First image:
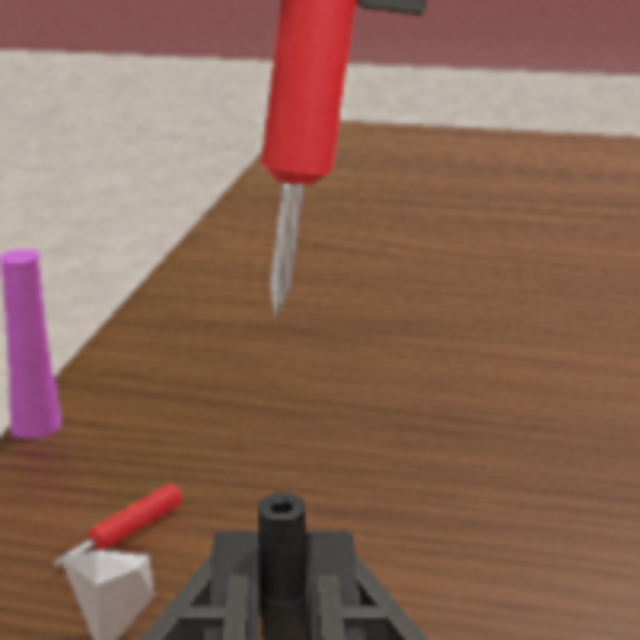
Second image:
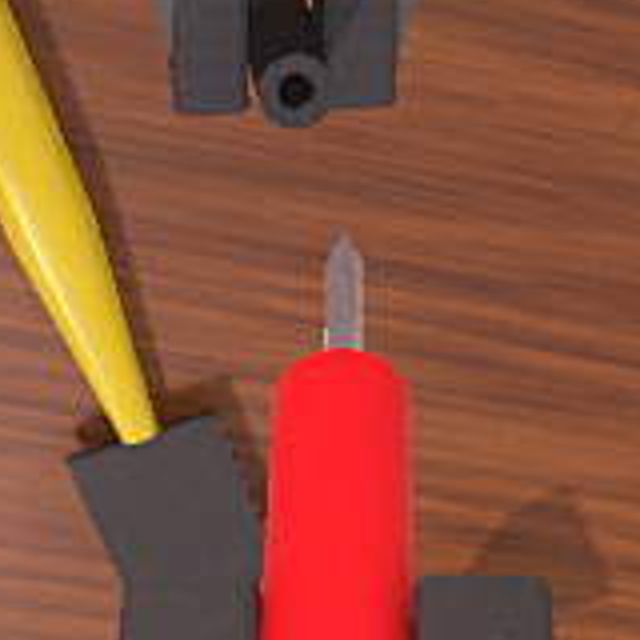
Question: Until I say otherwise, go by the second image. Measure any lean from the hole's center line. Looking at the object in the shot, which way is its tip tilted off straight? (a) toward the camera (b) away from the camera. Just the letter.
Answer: a
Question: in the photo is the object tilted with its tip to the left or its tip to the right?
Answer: right
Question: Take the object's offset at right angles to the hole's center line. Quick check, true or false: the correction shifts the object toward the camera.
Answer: False
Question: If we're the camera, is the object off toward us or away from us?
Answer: toward us
